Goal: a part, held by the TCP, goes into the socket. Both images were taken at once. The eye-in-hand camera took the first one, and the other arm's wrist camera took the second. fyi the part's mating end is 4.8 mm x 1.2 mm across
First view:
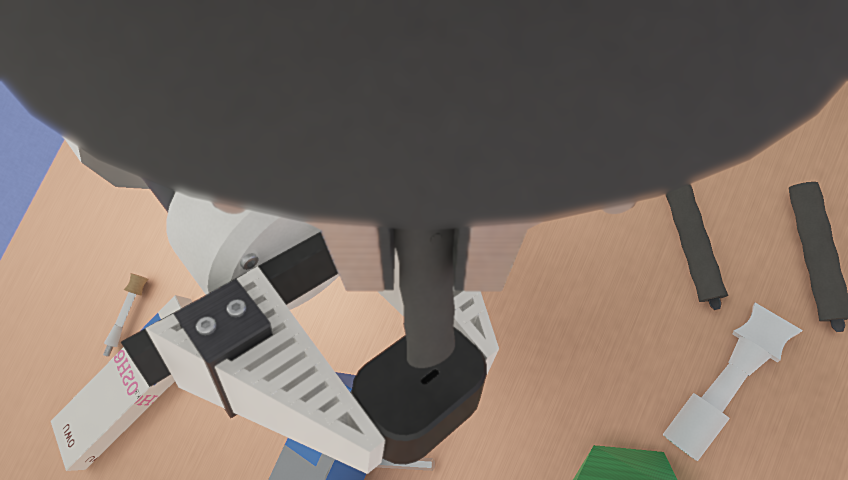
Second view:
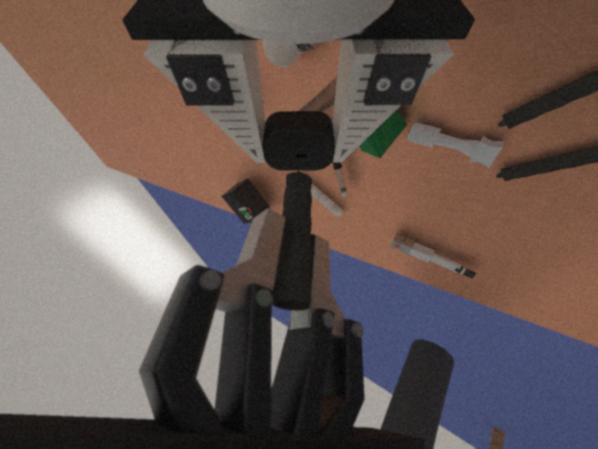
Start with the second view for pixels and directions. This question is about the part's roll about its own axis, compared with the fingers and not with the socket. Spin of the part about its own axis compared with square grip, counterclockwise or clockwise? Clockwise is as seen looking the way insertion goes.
Counterclockwise
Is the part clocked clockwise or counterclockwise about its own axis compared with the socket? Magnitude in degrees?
Clockwise, 11°
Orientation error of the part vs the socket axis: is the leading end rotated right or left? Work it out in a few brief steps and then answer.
Leading end at (299, 172)
50 mm back along its center line: (293, 264)
If it were straight, that would be at (299, 270)
The difference has a component of 5.8 px left
At about 2.92 px/mm, that's 5.8 / 2.92 = 2.0 mm
Its tail end leans asin(2.0 / 50) = 2° that way, so its leading end points right
=> Right
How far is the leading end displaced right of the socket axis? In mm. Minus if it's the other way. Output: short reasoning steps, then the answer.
Leading end at (299, 172), socket at (301, 156)
Gap along the axis ≈ 10.0 mm
Pushed straight in, it lands at (299, 157)
Its miss has a component of 2.4 px left
Scale that way ≈ 2.06 px/mm
Offset = 2.4 / 2.06 = 1.2 mm
=> -1.2
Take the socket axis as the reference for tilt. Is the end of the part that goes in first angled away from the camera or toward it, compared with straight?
away
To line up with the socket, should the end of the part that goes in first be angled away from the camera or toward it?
toward
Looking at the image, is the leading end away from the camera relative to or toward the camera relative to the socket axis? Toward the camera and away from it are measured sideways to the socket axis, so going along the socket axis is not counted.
Away
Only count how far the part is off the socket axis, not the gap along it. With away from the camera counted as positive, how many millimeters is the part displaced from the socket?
1.1 mm
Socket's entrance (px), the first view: (430, 376)
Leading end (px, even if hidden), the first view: (431, 362)
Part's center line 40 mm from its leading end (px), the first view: (425, 247)
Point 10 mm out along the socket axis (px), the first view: (432, 356)
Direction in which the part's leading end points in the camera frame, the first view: [0.04, 0.69, 0.72]
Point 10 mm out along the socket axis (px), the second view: (302, 170)
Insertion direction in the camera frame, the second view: [0.00, -0.81, 0.59]
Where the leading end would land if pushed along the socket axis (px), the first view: (429, 382)
